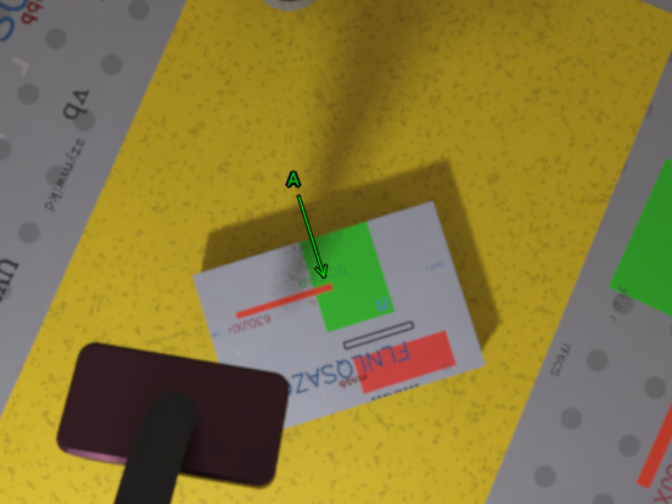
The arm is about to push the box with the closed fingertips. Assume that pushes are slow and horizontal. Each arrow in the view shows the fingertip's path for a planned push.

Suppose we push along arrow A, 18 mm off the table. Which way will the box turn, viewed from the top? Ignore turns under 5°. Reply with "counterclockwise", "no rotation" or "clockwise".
no rotation

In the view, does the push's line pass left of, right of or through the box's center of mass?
Through it

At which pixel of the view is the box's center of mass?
(337, 320)

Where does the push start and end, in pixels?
From (298, 196) to (323, 276)
